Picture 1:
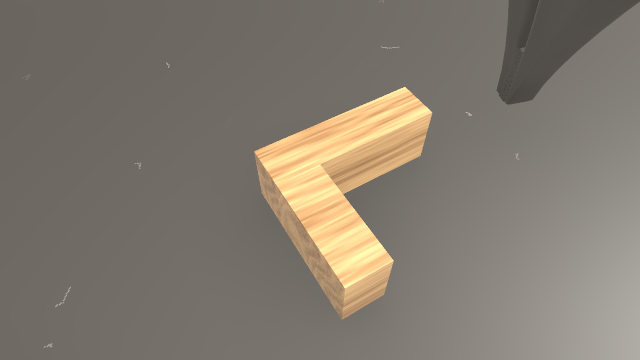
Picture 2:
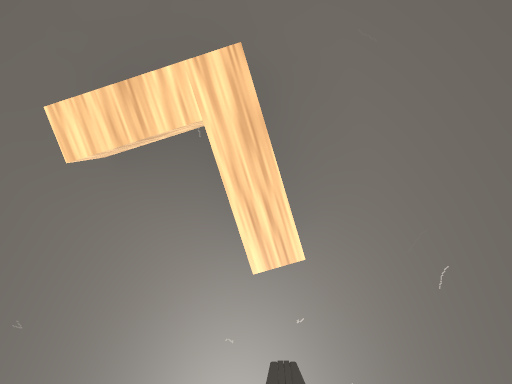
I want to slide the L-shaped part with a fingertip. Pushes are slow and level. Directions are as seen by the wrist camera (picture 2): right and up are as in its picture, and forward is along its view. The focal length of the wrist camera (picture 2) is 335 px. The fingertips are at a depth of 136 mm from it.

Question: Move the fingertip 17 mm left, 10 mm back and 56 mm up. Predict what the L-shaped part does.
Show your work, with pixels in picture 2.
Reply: The push goes from [282, 374] to [239, 241].
In picture 2, it goes mostly up.
The center of mass is at [206, 144].
The push's line passes through the center of mass.
Pushing up, through the center of mass, slides it with almost no turn.
Answer: It slides along with almost no turn.
